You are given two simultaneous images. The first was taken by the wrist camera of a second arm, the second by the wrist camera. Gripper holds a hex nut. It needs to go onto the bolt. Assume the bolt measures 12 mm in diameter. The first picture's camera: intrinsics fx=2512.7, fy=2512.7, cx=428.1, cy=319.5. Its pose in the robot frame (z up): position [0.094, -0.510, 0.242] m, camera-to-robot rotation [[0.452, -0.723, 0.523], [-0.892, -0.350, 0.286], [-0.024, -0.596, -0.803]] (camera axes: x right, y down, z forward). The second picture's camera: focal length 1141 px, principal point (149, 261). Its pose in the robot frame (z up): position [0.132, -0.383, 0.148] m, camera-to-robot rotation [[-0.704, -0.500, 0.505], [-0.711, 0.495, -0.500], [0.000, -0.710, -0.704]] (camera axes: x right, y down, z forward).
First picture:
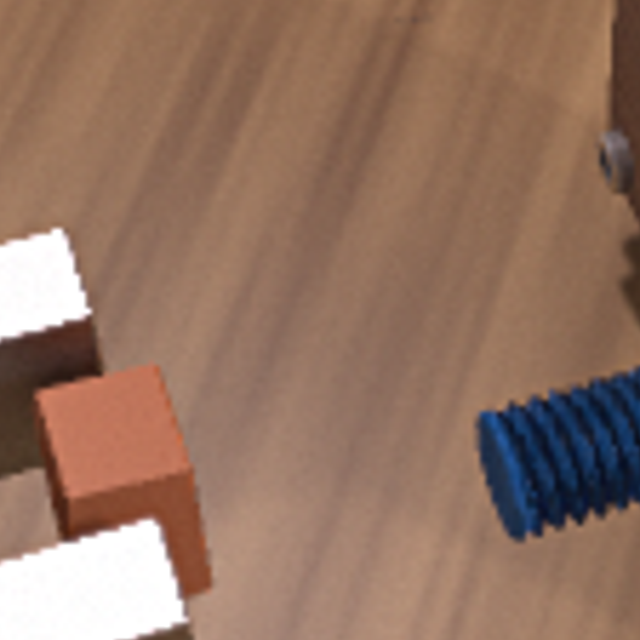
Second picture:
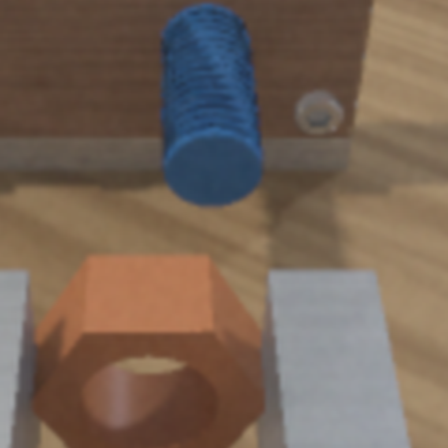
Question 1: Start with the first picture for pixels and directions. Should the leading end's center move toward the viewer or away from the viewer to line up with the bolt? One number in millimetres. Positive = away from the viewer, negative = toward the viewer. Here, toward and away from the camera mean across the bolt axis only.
-2.5
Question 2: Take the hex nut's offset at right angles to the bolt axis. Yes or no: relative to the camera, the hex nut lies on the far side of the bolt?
Yes
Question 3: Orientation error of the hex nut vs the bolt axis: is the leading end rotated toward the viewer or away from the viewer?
away
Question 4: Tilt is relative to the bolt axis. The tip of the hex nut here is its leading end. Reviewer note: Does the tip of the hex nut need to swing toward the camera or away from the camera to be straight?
The tip needs to swing 3.2° toward the camera.
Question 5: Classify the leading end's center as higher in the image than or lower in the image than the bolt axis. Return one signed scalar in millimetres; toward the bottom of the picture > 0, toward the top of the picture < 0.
-7.3
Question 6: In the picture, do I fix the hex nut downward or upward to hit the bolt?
Fix it downward in the picture.
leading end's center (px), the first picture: (179, 480)
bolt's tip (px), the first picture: (496, 477)
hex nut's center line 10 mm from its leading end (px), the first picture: (63, 509)
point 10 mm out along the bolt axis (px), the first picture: (384, 510)
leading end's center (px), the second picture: (148, 328)
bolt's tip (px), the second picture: (213, 172)
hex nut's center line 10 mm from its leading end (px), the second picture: (148, 404)
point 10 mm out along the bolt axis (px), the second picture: (217, 231)
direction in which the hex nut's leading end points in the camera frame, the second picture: [0.00, -0.66, 0.76]
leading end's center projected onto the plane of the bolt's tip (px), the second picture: (148, 160)
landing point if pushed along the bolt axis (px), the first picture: (467, 397)
